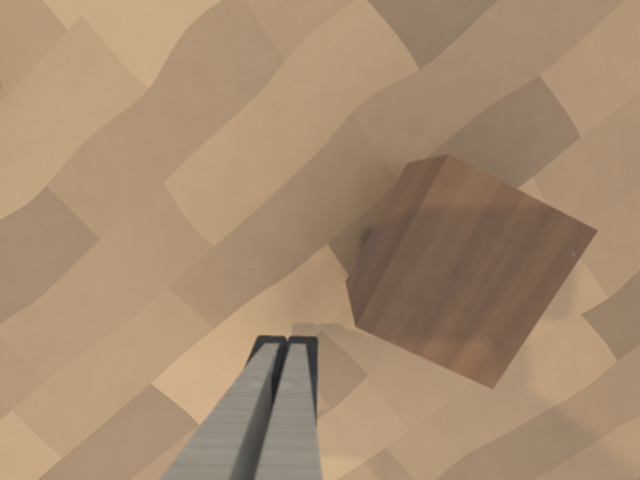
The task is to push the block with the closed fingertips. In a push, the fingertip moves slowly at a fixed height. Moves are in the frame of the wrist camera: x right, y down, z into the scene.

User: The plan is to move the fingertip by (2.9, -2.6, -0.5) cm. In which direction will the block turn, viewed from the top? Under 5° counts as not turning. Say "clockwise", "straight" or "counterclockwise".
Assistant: clockwise
